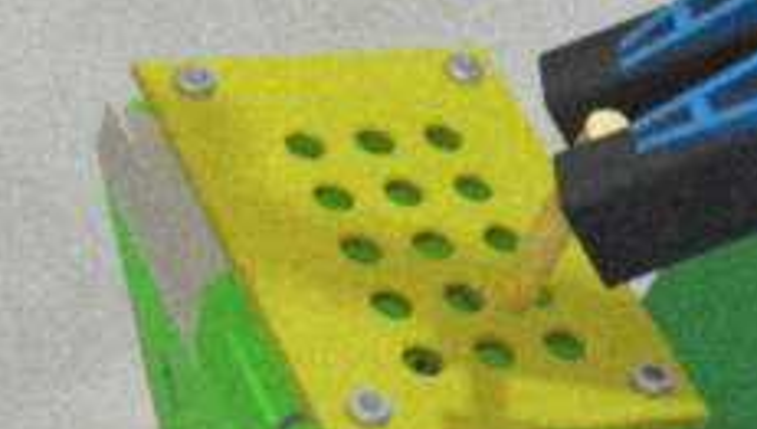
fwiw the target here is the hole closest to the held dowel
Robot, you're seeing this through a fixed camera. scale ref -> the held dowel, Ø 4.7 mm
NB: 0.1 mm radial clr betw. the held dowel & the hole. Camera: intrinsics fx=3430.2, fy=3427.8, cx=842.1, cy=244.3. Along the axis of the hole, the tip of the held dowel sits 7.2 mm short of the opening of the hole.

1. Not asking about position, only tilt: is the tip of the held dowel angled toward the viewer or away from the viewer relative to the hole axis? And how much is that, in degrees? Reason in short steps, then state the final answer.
Tip at x=511, y=299
30 mm back along its center line: x=595, y=152
If it were straight, that would be at x=589, y=93
The difference has a component of 43.8 px toward the viewer
At about 5.51 px/mm, that's 43.8 / 5.51 = 7.9 mm
Its tail end leans asin(7.9 / 30) = 15° that way, so its tip points away from the viewer
So: 15 degrees away
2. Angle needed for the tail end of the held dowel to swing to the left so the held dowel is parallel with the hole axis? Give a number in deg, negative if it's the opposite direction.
5
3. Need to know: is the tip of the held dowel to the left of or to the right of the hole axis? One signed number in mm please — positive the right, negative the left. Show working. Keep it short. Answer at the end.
Tip at x=511, y=299, hole at x=496, y=350
Gap along the axis ≈ 7.2 mm
Pushed straight in, it lands at x=493, y=345
Its miss has a component of 4.8 px to the left
Scale that way ≈ 8.91 px/mm
Offset = 4.8 / 8.91 = 0.5 mm
So: -0.5
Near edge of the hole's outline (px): x=491, y=364
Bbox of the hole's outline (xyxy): [475, 335, 517, 366]
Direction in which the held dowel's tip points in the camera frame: [-0.37, 0.52, 0.77]
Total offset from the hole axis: 0.9 mm
